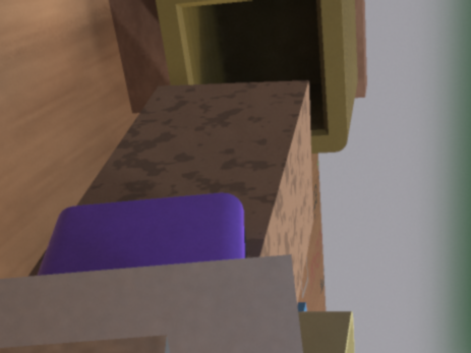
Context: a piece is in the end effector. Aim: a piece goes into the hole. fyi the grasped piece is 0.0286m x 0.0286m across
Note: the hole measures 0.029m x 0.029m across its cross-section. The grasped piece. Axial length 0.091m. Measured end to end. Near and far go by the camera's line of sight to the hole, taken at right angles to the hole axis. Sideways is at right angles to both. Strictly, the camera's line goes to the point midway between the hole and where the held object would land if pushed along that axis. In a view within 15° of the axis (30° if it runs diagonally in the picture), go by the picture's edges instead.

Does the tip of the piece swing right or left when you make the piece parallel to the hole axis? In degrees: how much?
1 deg right
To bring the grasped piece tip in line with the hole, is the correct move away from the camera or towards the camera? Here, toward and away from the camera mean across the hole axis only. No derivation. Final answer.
Towards
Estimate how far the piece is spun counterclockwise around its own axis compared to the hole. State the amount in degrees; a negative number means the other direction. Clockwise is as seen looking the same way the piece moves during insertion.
-2
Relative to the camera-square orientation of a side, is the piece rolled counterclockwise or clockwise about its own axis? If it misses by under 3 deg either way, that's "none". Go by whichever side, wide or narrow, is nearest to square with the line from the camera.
Counterclockwise
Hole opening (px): (254, 71)
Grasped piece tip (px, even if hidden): (239, 154)
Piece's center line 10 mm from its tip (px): (230, 176)
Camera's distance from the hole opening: 18.4 cm
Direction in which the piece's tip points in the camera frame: [0.18, -0.62, 0.76]
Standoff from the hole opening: 28.5 mm
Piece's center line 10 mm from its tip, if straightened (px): (230, 175)
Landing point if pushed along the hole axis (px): (261, 103)
